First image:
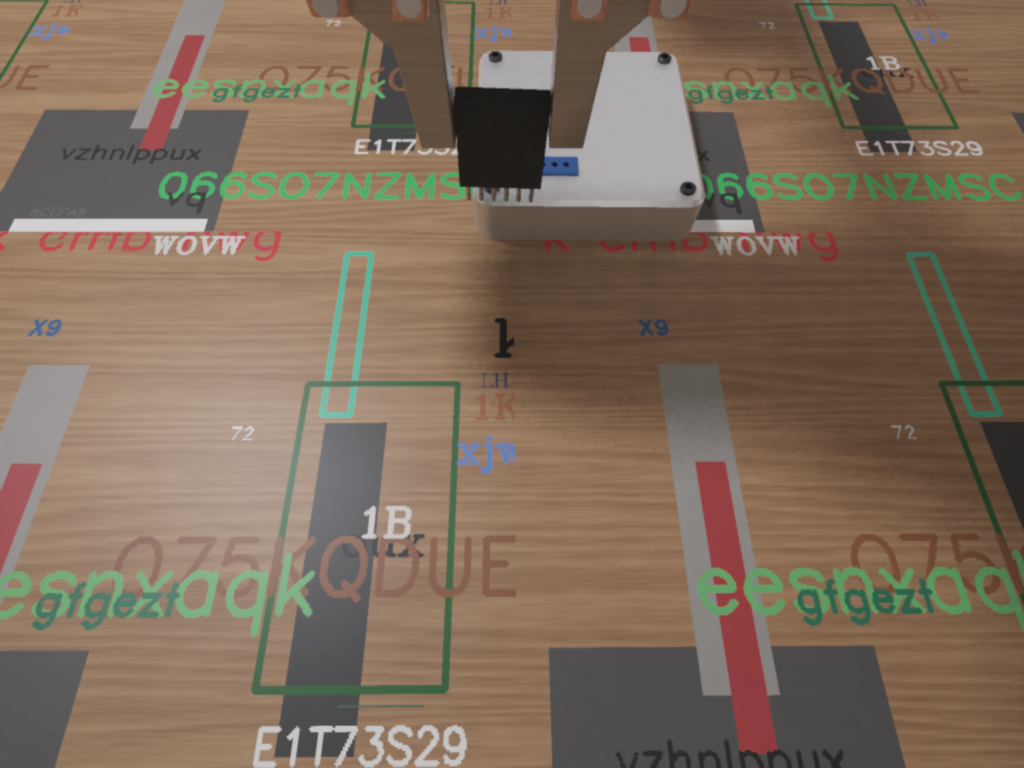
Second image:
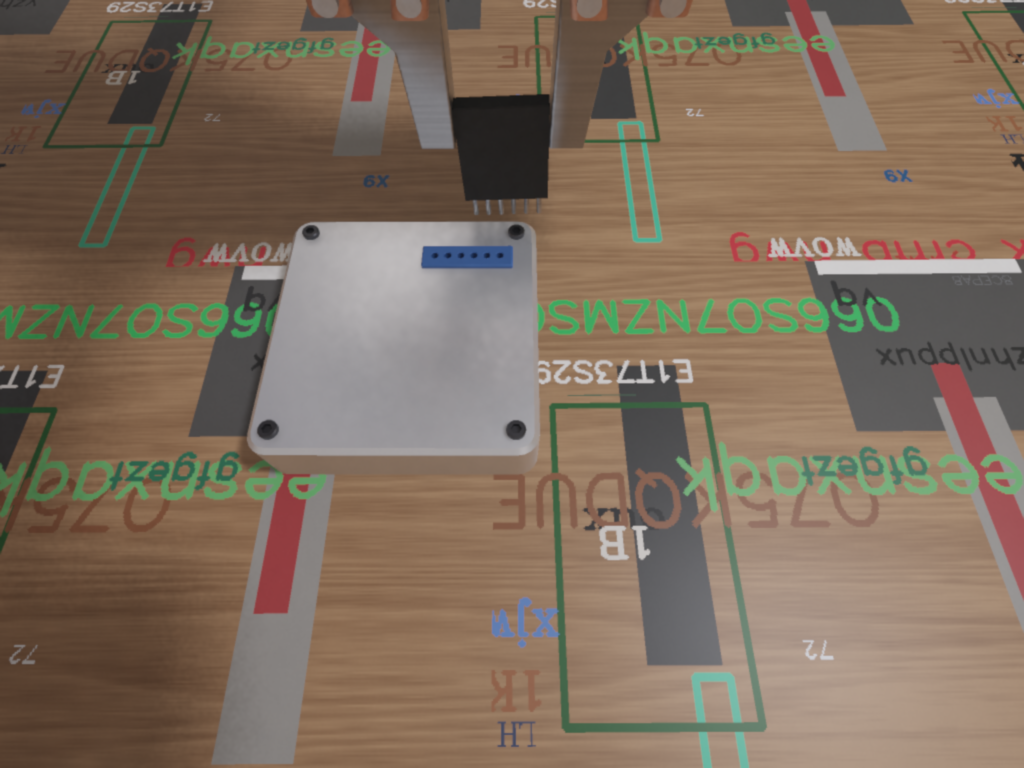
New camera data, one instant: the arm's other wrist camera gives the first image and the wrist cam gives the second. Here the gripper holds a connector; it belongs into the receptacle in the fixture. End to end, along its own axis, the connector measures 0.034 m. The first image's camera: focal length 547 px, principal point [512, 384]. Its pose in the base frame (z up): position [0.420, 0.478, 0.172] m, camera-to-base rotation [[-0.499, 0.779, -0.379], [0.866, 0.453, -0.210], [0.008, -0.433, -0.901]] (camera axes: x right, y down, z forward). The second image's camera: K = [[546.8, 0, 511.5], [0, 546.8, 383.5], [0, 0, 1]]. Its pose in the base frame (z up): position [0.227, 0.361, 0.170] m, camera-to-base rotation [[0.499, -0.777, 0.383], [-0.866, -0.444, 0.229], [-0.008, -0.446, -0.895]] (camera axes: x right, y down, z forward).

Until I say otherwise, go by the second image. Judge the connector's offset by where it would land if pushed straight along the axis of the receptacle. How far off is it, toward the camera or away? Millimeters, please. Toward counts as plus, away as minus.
-13.8 mm
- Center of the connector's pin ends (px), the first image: [499, 199]
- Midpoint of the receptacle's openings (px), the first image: [537, 163]
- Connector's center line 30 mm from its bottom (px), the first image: [502, 107]
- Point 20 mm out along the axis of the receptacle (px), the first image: [540, 103]
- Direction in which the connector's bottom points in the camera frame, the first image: [-0.04, 0.41, 0.91]
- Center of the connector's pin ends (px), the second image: [507, 212]
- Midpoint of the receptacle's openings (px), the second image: [467, 255]
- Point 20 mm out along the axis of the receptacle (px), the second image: [460, 199]
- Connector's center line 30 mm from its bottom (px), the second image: [501, 115]
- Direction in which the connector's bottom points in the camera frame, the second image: [0.04, 0.47, 0.88]
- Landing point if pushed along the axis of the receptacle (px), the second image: [507, 213]
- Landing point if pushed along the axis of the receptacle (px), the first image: [499, 200]
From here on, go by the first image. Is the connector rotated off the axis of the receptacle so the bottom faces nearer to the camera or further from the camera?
Further
